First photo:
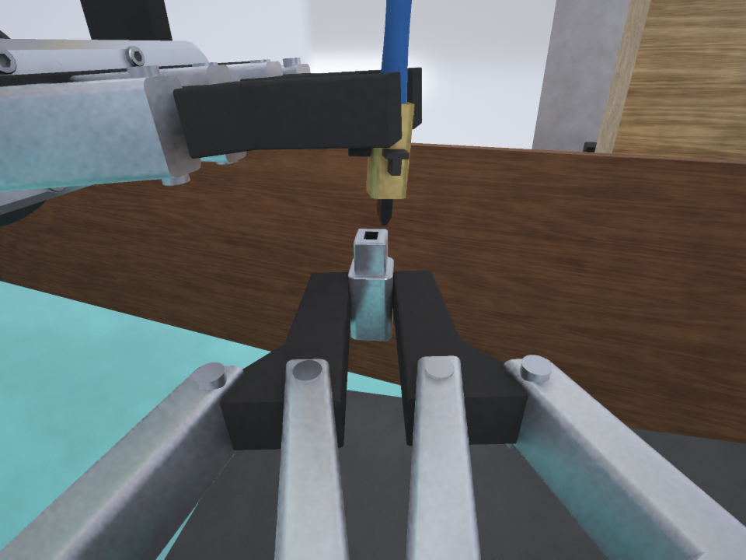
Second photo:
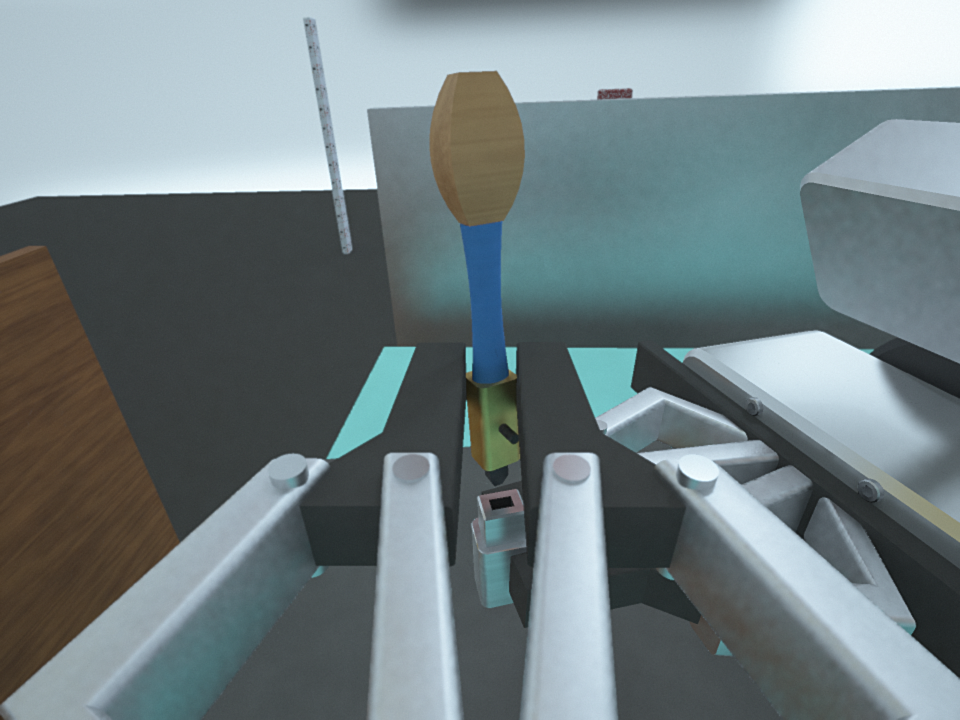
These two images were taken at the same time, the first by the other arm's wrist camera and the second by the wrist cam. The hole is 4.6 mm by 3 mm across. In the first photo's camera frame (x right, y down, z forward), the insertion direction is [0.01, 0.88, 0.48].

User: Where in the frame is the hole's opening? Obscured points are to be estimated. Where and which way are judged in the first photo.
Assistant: (371, 235)
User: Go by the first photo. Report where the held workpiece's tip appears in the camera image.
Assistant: (383, 223)
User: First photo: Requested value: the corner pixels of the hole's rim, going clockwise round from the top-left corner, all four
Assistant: (365, 231), (378, 231), (377, 239), (363, 239)
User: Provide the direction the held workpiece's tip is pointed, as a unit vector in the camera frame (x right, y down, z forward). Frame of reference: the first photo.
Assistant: [-0.05, 0.88, 0.47]
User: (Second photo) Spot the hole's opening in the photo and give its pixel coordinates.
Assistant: (501, 502)
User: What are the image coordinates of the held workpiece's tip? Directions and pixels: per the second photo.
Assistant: (497, 483)
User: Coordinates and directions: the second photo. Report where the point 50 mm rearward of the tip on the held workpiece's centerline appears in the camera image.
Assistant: (482, 236)
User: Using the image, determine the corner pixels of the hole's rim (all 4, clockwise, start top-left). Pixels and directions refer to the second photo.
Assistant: (488, 499), (510, 495), (514, 506), (492, 510)
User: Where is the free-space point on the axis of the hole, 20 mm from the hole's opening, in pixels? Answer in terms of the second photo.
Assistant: (500, 421)
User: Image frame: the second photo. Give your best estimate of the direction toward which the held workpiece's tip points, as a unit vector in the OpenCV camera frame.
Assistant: [0.06, 0.90, 0.43]
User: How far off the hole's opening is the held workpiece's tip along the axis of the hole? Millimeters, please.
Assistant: 2.7 mm
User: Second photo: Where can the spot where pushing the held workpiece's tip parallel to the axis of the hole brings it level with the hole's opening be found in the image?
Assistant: (497, 493)
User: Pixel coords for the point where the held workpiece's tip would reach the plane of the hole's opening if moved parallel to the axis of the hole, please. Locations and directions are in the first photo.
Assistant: (383, 235)
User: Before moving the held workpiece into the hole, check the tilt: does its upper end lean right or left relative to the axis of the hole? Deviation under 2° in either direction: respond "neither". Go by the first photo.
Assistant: right
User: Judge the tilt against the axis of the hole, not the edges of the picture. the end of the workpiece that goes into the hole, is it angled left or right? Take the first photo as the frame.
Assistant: left
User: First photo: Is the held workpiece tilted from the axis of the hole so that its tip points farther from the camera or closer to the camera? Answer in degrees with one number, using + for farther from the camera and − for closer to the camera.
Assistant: -1
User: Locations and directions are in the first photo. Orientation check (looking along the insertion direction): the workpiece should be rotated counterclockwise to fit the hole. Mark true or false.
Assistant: False
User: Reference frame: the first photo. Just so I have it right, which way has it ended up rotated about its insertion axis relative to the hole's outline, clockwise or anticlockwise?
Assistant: Anticlockwise
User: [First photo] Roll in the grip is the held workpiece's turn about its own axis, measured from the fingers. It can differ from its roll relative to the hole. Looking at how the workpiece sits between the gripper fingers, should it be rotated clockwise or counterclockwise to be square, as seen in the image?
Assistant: Clockwise
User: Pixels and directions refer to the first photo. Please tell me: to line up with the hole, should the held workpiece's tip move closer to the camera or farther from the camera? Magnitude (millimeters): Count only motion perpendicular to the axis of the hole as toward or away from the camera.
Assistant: farther, 0.1 mm
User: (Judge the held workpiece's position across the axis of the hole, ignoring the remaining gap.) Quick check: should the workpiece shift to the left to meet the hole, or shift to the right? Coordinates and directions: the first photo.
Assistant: It should shift to the left.
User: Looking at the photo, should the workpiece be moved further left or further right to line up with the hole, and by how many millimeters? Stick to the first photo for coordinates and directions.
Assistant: Further left, 2.8 mm
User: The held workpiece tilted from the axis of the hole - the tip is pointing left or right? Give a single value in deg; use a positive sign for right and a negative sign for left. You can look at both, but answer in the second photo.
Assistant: 2
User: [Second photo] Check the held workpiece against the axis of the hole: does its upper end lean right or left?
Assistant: left
